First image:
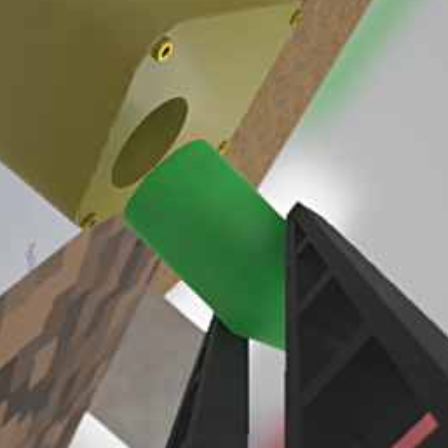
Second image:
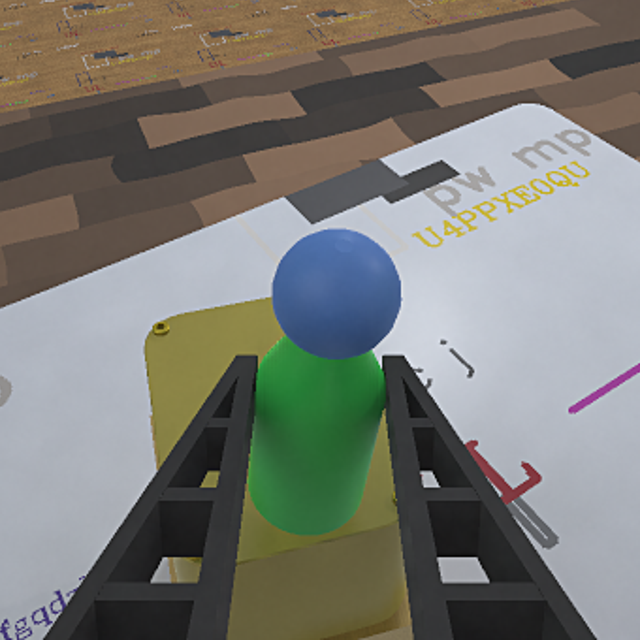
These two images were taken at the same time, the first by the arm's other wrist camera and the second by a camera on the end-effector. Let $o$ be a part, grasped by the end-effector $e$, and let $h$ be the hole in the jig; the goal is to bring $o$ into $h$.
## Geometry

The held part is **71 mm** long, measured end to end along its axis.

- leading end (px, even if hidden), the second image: (305, 482)
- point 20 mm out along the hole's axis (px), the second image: (306, 411)
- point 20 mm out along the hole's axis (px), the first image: (213, 194)
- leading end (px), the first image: (165, 180)
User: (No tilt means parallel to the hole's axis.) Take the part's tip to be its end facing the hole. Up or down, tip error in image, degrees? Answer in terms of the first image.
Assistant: Up 6°
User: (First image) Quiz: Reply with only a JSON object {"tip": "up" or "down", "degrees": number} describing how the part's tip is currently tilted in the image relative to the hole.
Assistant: {"tip": "up", "degrees": 6}
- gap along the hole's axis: 12 mm
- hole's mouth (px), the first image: (151, 143)
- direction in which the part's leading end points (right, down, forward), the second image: [-0.10, 0.78, 0.62]
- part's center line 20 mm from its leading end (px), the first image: (228, 244)
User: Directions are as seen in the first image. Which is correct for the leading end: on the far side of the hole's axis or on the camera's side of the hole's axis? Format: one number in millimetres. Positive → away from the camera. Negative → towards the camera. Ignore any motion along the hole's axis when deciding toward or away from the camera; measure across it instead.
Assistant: -12
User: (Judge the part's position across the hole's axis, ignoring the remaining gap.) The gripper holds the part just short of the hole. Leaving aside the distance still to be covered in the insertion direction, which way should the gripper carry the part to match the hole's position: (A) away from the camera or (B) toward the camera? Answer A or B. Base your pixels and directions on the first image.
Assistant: A
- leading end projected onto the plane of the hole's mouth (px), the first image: (123, 146)
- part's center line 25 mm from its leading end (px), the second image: (317, 412)
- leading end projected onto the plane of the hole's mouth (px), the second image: (306, 513)
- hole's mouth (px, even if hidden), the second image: (307, 463)
